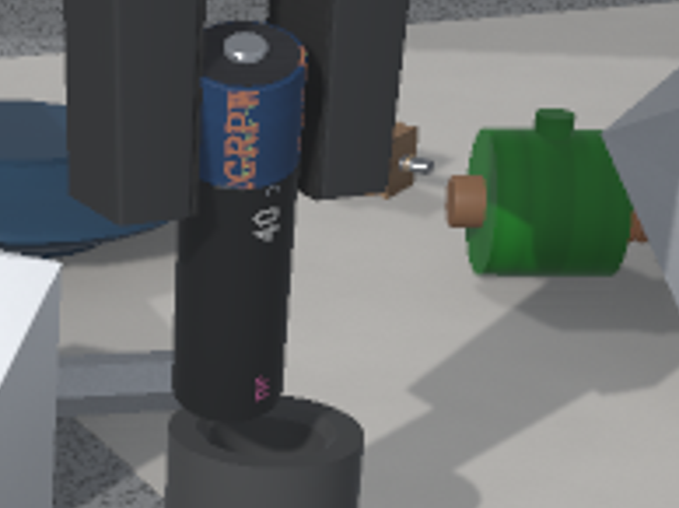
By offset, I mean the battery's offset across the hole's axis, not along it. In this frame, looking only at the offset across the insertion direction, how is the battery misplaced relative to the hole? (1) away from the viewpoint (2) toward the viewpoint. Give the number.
2

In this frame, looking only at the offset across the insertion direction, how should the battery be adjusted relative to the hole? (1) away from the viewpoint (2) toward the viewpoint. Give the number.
1

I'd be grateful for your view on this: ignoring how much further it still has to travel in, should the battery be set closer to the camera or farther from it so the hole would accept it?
farther

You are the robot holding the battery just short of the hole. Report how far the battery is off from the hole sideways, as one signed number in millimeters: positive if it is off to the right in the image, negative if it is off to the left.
-5.4 mm

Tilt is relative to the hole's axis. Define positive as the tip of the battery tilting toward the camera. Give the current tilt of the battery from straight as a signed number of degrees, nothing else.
-19

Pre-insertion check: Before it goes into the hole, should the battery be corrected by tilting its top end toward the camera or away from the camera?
Its top end should be tilted 19° away from the camera.
